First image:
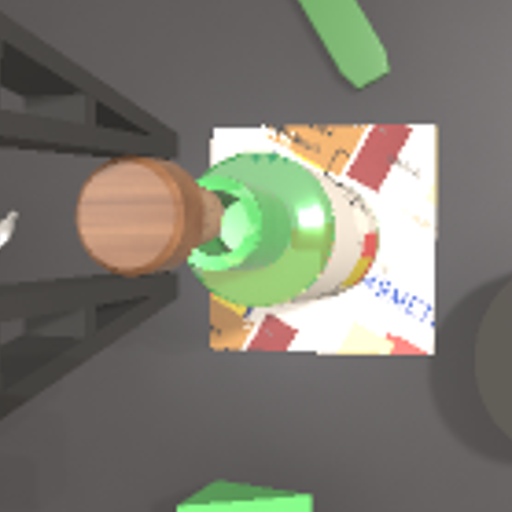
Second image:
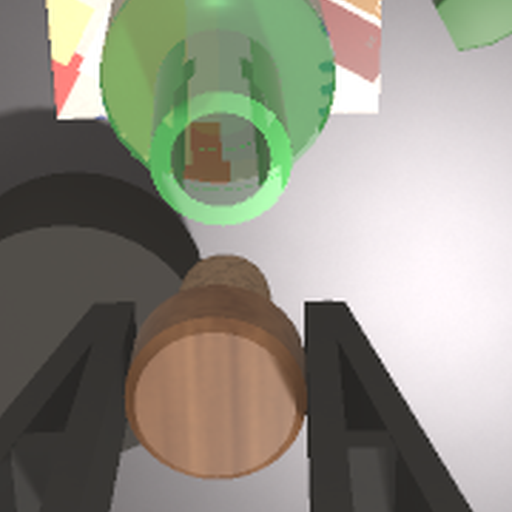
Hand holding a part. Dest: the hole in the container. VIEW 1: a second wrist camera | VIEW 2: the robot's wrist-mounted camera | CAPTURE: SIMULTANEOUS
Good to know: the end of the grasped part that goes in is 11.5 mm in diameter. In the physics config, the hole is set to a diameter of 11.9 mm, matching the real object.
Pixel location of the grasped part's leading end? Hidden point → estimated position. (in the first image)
x=195, y=215
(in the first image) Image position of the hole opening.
x=215, y=223
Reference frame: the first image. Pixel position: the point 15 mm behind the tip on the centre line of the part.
x=155, y=215
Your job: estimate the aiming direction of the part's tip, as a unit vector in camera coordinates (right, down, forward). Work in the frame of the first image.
[0.37, 0.00, 0.93]
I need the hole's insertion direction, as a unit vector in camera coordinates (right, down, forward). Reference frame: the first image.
[0.30, 0.05, 0.95]
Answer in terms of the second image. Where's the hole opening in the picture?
x=220, y=160
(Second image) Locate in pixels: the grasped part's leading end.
x=225, y=295
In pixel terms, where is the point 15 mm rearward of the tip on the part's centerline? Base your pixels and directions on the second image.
x=219, y=358
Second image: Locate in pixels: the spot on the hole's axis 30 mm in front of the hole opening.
x=224, y=274
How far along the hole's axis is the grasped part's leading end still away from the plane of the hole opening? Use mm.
25.9 mm
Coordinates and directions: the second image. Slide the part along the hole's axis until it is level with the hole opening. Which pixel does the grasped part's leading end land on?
x=222, y=195
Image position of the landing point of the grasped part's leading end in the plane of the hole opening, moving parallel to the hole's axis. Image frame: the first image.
x=240, y=222
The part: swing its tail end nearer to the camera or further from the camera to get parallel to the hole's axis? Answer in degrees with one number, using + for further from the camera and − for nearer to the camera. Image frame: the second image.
4.5
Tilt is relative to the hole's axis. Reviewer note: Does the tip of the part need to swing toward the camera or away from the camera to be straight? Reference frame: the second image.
The tip needs to swing 4.5° toward the camera.
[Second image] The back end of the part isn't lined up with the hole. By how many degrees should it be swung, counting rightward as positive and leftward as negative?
+2.8°
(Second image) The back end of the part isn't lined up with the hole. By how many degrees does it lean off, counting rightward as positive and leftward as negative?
-2.8°
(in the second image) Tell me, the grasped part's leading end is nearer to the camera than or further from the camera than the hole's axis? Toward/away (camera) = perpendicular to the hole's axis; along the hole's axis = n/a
Further
